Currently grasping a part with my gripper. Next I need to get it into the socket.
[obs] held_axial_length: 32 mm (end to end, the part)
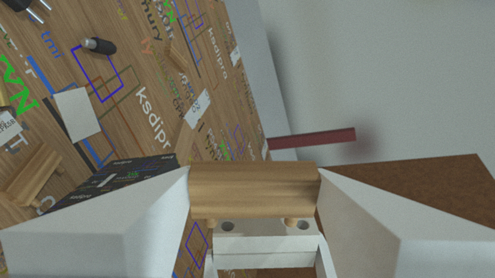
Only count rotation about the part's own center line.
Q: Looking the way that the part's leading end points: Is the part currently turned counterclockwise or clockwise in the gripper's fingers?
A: counterclockwise

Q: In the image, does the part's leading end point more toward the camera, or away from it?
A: away

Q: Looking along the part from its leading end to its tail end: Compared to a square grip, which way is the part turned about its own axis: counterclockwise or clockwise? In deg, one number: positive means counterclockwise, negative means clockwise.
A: -3

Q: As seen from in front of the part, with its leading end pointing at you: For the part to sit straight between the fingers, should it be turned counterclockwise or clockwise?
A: counterclockwise
